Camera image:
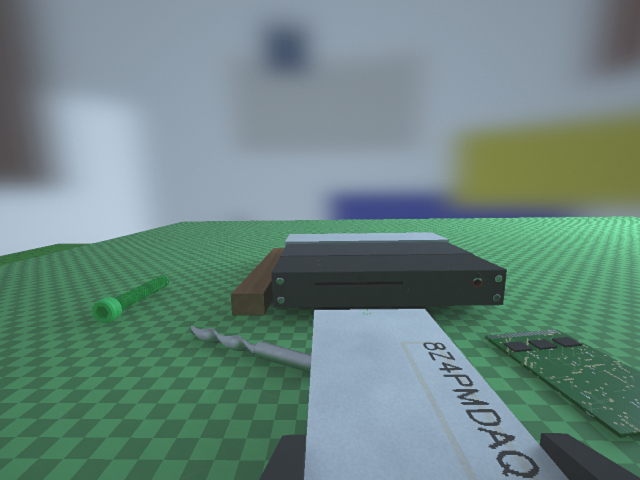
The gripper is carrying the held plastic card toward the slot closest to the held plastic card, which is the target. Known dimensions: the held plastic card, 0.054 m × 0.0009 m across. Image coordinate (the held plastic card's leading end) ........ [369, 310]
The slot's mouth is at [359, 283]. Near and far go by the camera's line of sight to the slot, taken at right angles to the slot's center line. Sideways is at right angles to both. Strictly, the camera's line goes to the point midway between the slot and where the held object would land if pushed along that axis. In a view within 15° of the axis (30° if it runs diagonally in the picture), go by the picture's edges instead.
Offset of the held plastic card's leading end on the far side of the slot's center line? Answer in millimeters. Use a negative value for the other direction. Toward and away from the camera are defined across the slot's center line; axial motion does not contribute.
0.1

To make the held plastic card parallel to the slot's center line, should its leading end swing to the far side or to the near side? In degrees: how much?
0 degrees
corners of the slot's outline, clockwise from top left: [316, 283], [402, 282], [401, 284], [316, 285]
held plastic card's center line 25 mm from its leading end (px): [379, 335]
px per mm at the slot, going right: 1.6
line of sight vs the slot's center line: 20 degrees
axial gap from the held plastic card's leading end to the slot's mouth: 39.2 mm
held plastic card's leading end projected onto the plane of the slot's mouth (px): [359, 283]
